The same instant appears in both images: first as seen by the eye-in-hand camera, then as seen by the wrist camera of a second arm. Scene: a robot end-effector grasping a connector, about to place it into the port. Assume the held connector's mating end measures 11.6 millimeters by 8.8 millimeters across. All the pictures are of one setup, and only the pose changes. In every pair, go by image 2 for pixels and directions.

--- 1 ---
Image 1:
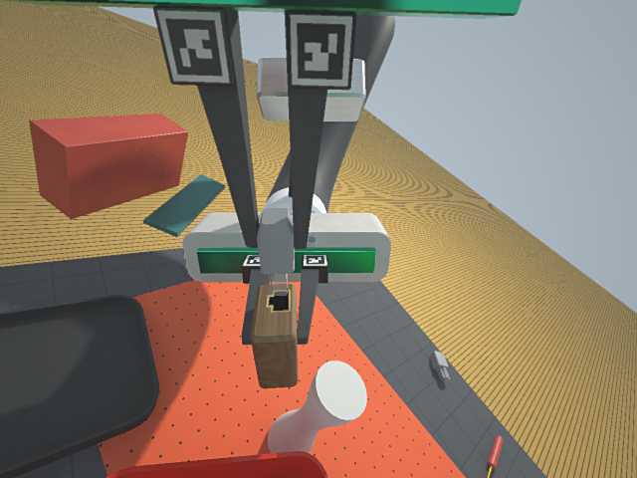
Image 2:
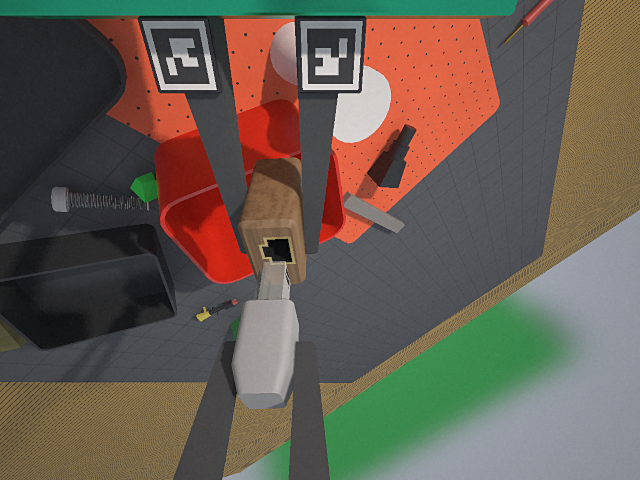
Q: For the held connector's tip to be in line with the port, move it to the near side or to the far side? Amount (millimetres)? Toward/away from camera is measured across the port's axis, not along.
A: 0.0 mm
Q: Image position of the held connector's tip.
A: (277, 272)
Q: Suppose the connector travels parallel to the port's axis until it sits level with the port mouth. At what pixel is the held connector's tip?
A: (280, 251)

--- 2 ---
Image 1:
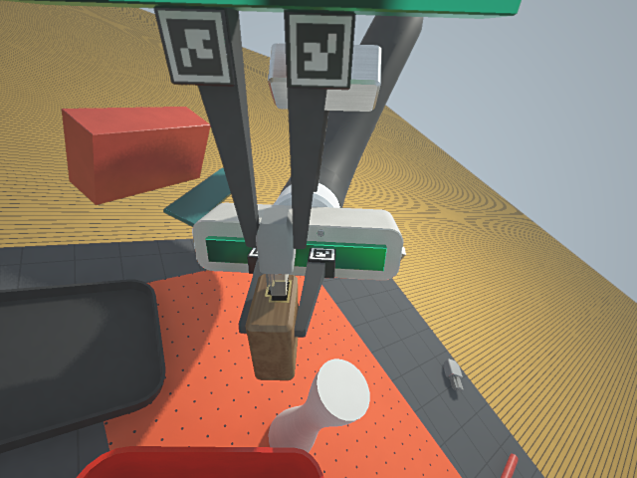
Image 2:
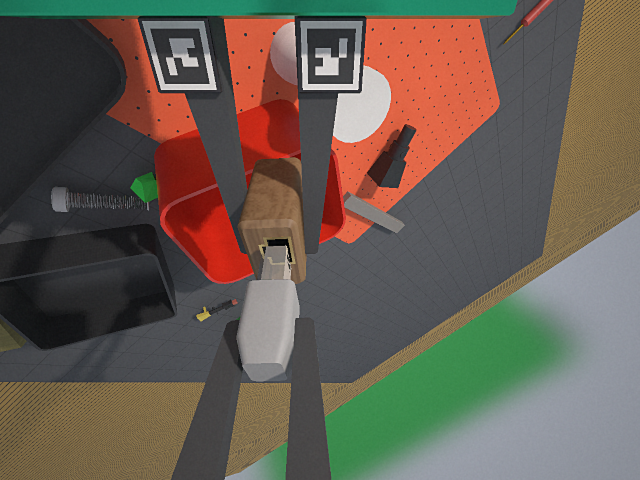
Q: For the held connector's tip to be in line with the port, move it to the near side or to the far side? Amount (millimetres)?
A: 0.0 mm
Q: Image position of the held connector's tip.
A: (279, 257)
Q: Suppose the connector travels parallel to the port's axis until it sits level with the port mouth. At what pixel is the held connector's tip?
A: (280, 251)

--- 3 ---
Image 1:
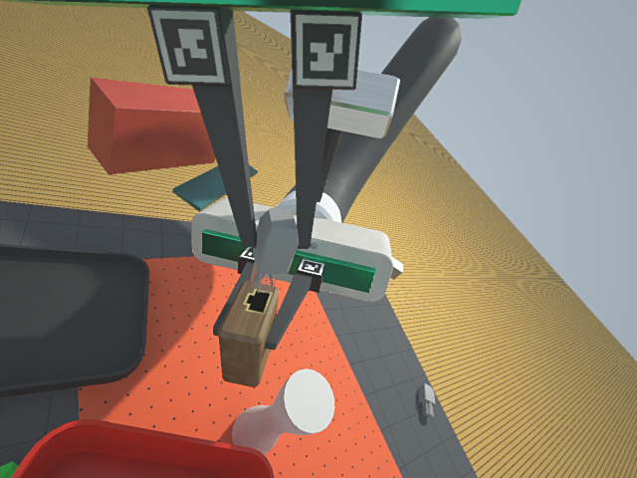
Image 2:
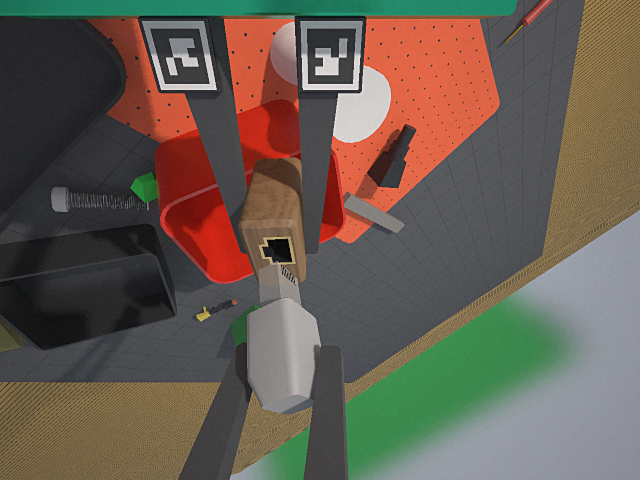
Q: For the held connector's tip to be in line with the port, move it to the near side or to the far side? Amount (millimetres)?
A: 1.7 mm to the far side
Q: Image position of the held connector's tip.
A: (278, 274)
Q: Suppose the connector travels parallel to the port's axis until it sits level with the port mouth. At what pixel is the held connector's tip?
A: (281, 248)
